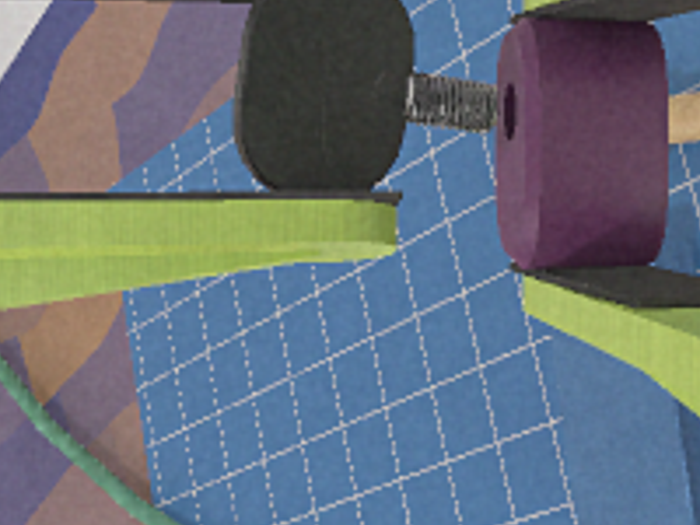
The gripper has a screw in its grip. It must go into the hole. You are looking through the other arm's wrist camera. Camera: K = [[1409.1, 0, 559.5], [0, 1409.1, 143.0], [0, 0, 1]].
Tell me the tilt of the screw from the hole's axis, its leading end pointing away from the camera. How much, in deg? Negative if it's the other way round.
11
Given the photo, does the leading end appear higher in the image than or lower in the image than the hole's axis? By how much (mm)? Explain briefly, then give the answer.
Leading end at [489, 109], hole at [510, 111]
Gap along the axis ≈ 2.7 mm
Pushed straight in, it lands at [513, 109]
Its miss has a component of 2.1 px toward the top of the picture
Scale that way ≈ 8.82 px/mm
Offset = 2.1 / 8.82 = 0.2 mm
=> Higher, 0.2 mm
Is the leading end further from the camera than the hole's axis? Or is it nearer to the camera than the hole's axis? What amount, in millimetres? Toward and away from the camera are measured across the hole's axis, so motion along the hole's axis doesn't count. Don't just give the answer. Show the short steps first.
Leading end at [489, 109], hole at [510, 111]
Gap along the axis ≈ 2.7 mm
Pushed straight in, it lands at [513, 109]
Its miss has a component of 3.3 px nearer to the camera
Scale that way ≈ 1.84 px/mm
Offset = 3.3 / 1.84 = 1.8 mm
=> Nearer, 1.8 mm
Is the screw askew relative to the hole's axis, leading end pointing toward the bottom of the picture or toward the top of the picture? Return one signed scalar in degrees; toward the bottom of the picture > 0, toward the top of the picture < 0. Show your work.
Leading end at [489, 109]
20 mm back along its center line: [317, 82]
If it were straight, that would be at [309, 108]
The difference has a component of 25.6 px toward the top of the picture
At about 9.3 px/mm, that's 25.6 / 9.3 = 2.8 mm
Its tail end leans asin(2.8 / 20) = 8° that way, so its leading end points toward the bottom of the picture
=> 8
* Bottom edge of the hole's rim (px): [509, 141]
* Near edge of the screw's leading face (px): [499, 110]
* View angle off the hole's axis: 78°
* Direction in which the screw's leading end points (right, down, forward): [0.89, 0.13, 0.43]
